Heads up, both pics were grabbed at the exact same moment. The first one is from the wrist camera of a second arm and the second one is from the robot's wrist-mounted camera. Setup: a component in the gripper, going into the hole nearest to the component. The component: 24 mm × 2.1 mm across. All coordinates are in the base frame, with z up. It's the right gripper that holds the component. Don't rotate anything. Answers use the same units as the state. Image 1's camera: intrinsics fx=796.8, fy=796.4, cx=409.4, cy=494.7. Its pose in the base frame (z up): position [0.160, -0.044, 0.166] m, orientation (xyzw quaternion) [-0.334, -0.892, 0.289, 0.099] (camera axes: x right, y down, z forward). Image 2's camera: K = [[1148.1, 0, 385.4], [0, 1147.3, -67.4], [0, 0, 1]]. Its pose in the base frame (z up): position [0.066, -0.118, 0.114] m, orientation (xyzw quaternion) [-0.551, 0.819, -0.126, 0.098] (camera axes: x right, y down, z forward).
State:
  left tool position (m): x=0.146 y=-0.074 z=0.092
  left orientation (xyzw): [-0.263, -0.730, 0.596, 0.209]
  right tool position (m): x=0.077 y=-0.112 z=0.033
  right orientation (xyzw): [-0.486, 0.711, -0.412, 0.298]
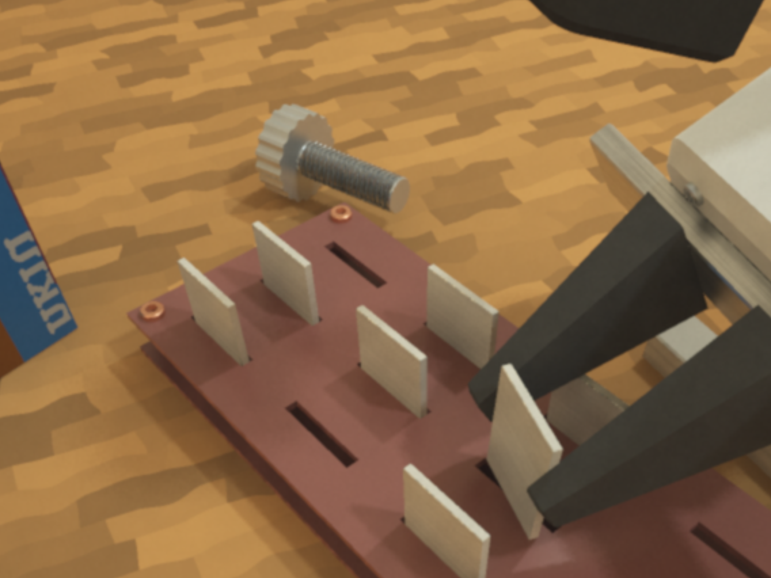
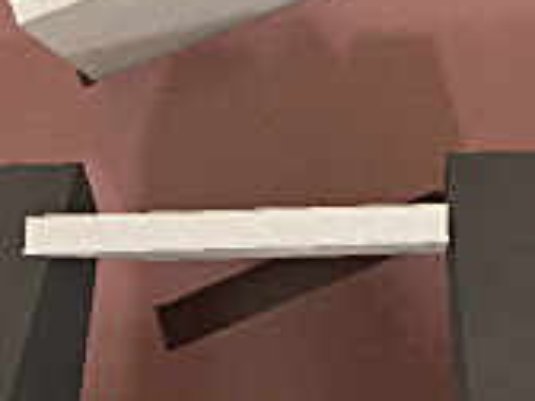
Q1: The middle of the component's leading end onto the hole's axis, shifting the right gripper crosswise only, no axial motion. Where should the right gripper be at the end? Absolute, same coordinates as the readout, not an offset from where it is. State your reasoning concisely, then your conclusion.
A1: Now at x=0.077 y=-0.112 z=0.033
Move by x=-0.002 y=0.000 z=0.000
x: 0.077 - 0.002 = 0.075
y: -0.112 + 0.000 = -0.112
z: 0.033 + 0.000 = 0.033
Final answer: x=0.075 y=-0.112 z=0.033
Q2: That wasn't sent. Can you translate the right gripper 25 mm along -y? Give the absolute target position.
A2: x=0.077 y=-0.137 z=0.033
